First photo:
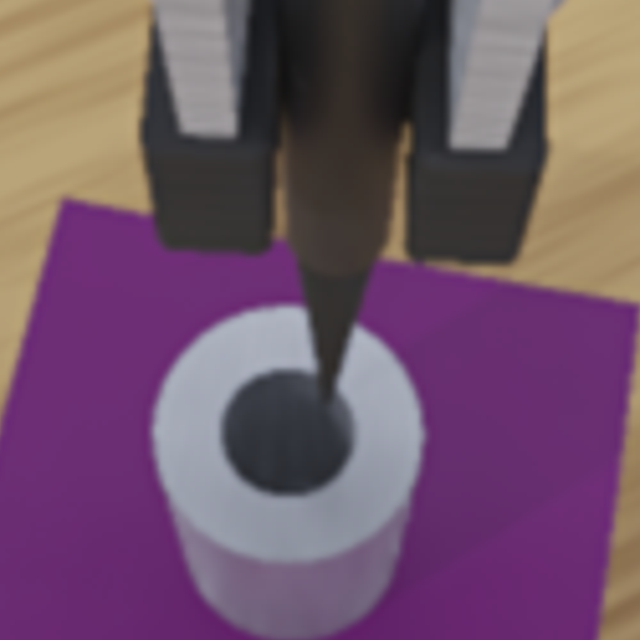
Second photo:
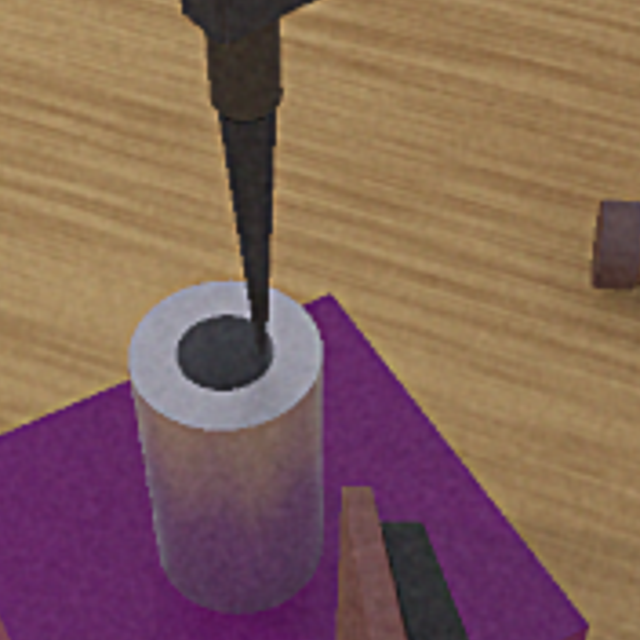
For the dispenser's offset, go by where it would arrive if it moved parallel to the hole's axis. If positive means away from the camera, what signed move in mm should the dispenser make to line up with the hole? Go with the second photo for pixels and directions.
+1.1 mm

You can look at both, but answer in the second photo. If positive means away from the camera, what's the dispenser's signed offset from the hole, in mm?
-1.1 mm

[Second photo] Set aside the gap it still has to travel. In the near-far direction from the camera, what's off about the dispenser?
It's too near the camera.

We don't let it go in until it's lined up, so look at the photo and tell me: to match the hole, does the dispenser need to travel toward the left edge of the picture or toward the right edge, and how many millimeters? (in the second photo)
Toward the left edge, 4.8 mm

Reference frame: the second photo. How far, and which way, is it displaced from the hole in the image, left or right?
4.8 mm right
